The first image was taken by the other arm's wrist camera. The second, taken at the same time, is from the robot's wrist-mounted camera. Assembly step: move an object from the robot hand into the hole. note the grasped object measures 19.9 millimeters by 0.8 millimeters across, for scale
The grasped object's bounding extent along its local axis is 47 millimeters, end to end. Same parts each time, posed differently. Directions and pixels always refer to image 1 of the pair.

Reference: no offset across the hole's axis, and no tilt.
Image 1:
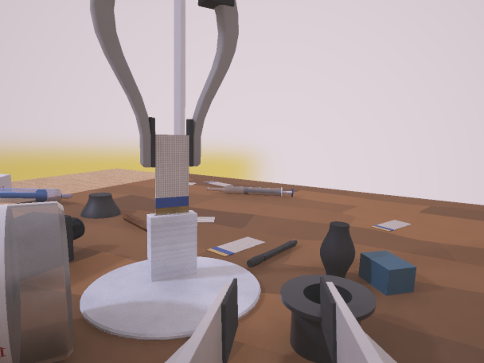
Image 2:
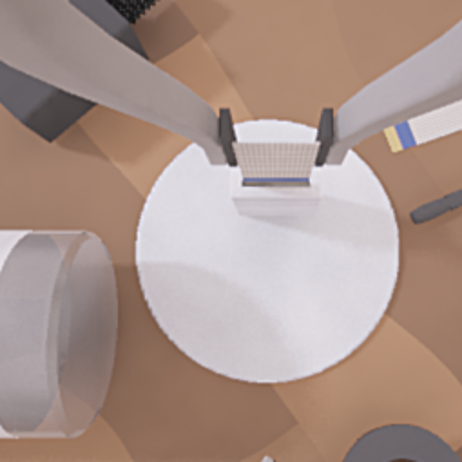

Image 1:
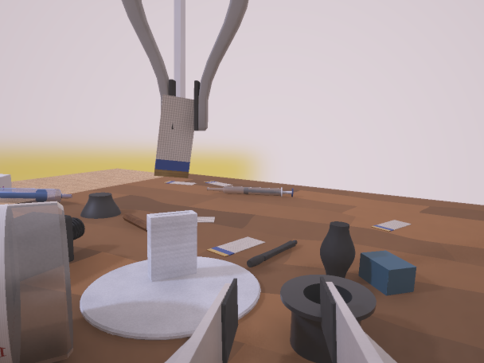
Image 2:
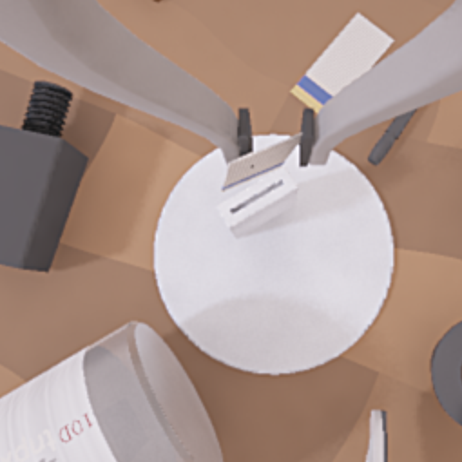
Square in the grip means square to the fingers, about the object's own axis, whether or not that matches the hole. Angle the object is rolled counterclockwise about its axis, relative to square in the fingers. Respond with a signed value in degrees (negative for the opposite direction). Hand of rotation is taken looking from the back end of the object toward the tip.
24

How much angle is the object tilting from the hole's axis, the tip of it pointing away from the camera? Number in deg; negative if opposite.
4
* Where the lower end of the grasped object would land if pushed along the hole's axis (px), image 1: [171, 212]
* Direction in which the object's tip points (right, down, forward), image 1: [-0.18, 0.96, 0.21]
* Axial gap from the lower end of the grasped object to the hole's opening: 0.0219 m

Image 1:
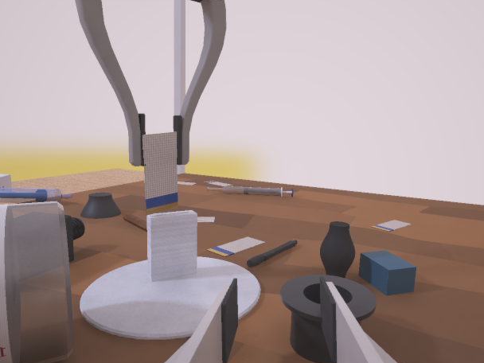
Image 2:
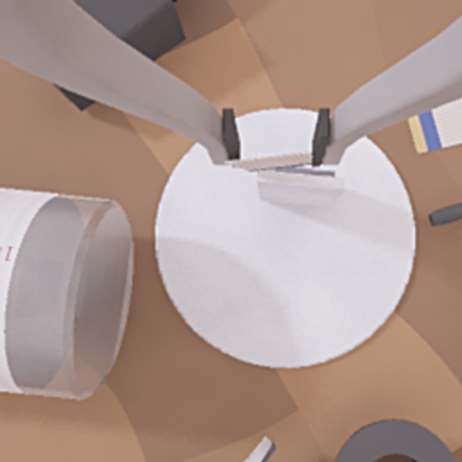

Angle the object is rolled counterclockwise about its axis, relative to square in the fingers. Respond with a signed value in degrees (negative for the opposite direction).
7

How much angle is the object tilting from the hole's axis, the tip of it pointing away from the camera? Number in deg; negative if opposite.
11
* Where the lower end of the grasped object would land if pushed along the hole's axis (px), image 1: [162, 214]
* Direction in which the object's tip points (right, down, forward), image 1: [-0.08, 0.94, 0.35]
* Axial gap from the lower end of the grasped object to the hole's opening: 0.0020 m
